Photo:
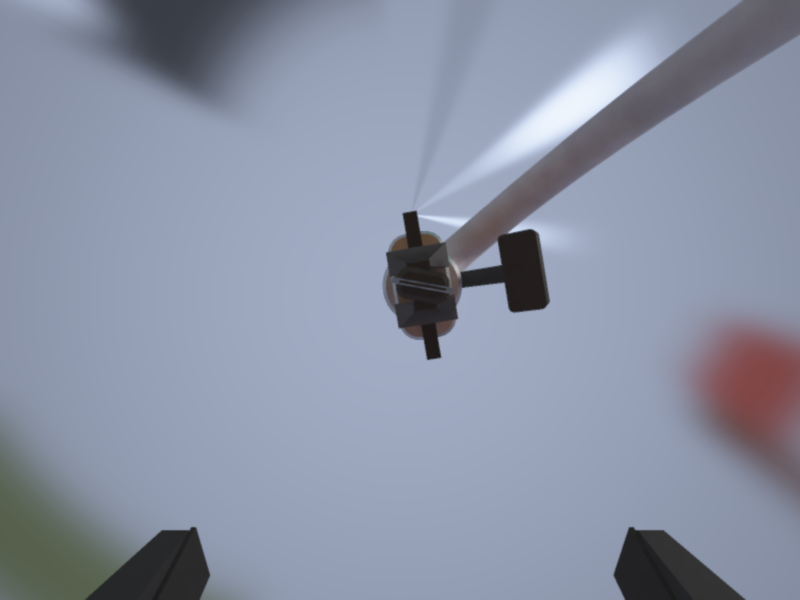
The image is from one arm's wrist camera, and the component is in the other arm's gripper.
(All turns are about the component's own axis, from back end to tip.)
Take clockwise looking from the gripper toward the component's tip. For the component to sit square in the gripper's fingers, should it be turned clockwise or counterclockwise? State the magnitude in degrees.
clockwise, 20°
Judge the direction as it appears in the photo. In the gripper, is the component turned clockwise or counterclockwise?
clockwise
